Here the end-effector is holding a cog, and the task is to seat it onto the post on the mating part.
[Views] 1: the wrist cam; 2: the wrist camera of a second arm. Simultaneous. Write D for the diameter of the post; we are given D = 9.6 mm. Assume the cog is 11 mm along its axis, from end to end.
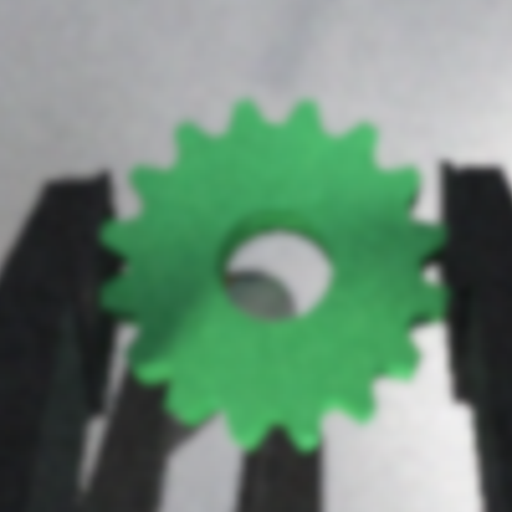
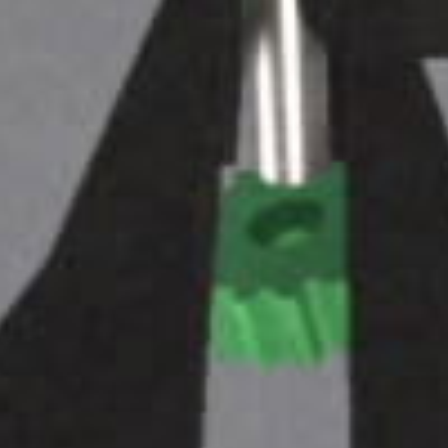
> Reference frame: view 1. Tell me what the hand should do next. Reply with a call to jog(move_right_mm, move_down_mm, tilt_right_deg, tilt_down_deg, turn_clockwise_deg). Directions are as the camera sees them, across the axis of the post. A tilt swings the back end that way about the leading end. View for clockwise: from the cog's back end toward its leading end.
jog(-1.3, 1.1, 11, 0, 0)
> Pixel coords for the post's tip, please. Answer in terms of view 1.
(252, 313)
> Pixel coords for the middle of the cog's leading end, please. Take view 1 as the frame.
(278, 286)
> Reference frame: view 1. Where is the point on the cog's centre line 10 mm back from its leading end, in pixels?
(273, 266)
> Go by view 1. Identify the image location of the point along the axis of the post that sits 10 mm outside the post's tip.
(267, 295)
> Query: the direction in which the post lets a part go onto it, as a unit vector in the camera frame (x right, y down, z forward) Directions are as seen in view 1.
[-0.23, 0.17, 0.96]
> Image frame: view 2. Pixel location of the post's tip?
(291, 169)
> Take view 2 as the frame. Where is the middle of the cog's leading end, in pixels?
(285, 222)
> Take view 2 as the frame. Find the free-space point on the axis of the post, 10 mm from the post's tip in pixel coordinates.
(294, 237)
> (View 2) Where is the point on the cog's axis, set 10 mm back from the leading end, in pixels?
(303, 286)
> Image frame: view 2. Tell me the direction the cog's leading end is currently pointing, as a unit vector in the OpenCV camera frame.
[-0.19, -0.85, -0.49]
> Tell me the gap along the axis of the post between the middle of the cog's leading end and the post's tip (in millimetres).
9 mm
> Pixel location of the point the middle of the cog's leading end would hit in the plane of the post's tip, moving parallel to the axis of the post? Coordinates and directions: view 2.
(282, 163)
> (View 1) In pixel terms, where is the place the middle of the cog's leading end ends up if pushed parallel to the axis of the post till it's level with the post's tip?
(265, 302)
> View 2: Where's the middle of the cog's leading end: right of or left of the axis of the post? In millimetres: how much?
Left, 1 mm
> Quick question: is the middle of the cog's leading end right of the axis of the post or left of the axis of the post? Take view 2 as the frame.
Left
